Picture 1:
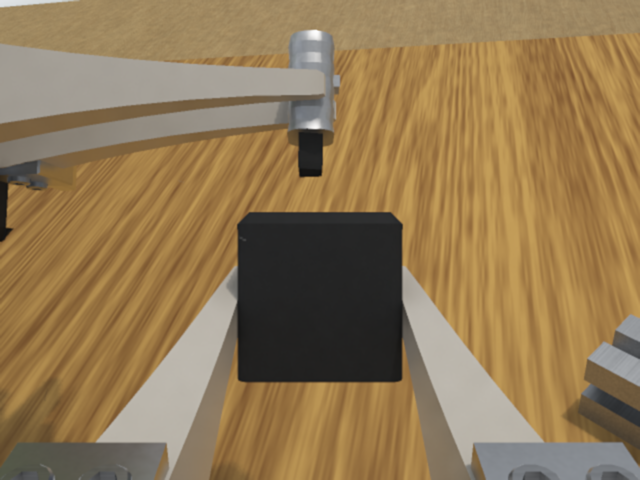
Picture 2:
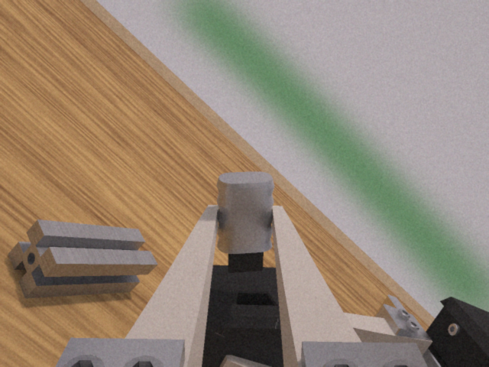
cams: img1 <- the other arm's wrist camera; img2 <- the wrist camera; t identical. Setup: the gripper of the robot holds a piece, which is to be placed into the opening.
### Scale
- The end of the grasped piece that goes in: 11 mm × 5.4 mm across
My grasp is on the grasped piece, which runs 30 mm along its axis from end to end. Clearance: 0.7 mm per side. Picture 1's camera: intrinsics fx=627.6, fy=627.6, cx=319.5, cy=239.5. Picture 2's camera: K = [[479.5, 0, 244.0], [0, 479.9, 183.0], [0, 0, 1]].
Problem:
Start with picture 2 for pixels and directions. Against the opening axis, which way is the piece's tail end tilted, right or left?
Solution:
left
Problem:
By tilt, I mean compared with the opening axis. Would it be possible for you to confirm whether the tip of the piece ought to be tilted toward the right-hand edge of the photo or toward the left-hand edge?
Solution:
It ought to be tilted toward the left-hand edge.
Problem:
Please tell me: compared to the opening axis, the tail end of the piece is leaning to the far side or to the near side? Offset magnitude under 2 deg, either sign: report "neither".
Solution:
neither
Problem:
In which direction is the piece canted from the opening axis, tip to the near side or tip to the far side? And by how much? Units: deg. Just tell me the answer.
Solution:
1 deg to the far side
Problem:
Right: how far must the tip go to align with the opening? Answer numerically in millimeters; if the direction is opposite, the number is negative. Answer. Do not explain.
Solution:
4.6
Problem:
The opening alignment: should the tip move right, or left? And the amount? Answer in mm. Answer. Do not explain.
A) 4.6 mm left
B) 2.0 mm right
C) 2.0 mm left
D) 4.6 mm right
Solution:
D
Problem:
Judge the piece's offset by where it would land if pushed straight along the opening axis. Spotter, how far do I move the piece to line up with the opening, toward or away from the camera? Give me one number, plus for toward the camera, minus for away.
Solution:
+1.7 mm
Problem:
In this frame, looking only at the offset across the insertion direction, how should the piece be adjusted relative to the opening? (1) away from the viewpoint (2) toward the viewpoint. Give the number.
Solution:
2
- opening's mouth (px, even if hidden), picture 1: x=297, y=213
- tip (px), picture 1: x=310, y=173
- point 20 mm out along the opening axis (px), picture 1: x=297, y=122
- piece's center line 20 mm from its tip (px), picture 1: x=311, y=88
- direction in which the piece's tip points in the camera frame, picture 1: [-0.01, 1.00, -0.09]
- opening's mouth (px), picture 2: x=254, y=297
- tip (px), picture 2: x=244, y=267
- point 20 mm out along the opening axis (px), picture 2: x=263, y=242
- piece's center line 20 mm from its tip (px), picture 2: x=245, y=209
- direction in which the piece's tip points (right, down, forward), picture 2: [-0.01, 0.94, 0.35]
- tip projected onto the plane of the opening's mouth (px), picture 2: x=240, y=292
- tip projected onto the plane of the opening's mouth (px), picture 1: x=310, y=213
